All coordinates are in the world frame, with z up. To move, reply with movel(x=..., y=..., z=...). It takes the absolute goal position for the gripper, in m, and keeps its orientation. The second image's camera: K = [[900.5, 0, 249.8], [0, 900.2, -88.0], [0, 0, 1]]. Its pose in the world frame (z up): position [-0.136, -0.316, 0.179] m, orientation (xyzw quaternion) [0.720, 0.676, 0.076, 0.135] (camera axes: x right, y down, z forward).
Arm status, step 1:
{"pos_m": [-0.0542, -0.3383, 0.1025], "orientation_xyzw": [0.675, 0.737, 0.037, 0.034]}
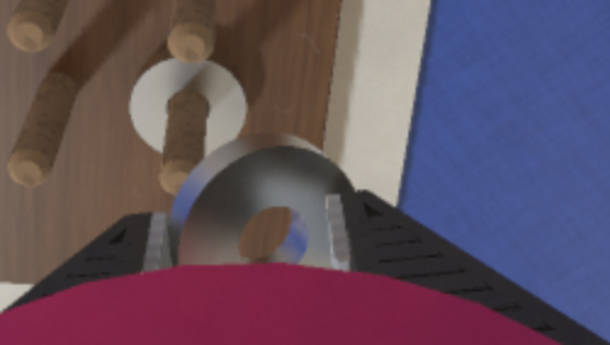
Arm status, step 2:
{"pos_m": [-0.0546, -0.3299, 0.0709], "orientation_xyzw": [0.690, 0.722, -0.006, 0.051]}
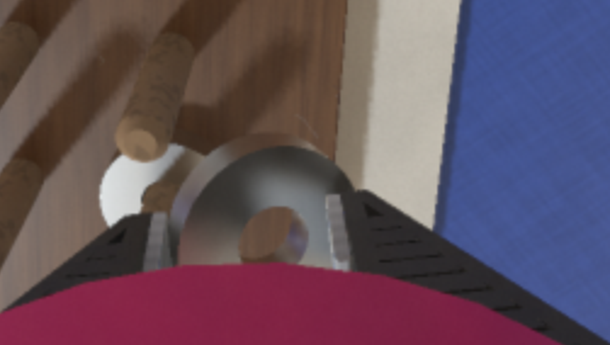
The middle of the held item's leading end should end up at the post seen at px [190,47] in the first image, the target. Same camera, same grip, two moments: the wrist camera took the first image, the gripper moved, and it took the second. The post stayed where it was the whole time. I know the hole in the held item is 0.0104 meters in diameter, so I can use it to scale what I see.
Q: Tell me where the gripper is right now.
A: [-0.0546, -0.3299, 0.0709]
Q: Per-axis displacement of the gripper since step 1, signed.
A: [-0.0004, 0.0084, -0.0316]
